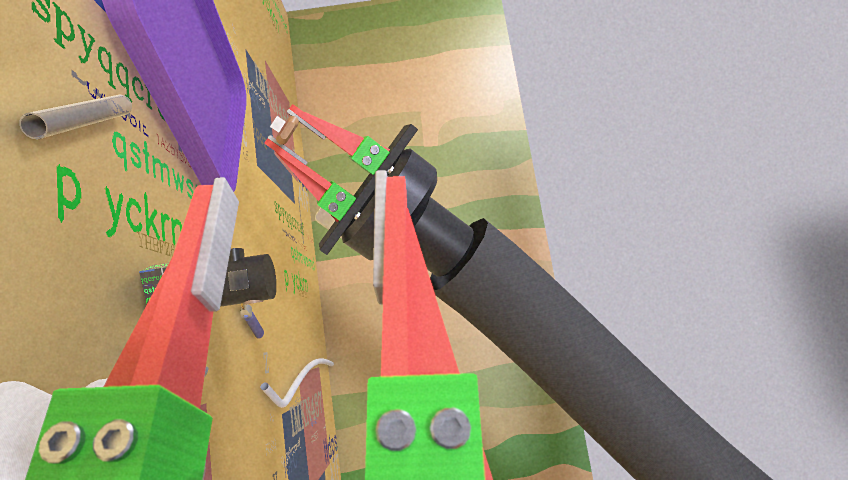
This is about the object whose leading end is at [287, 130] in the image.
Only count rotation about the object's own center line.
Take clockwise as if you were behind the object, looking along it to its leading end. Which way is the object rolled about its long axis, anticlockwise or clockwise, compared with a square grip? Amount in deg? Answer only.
Clockwise, 3°
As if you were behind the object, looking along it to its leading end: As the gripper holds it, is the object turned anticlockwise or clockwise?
Clockwise
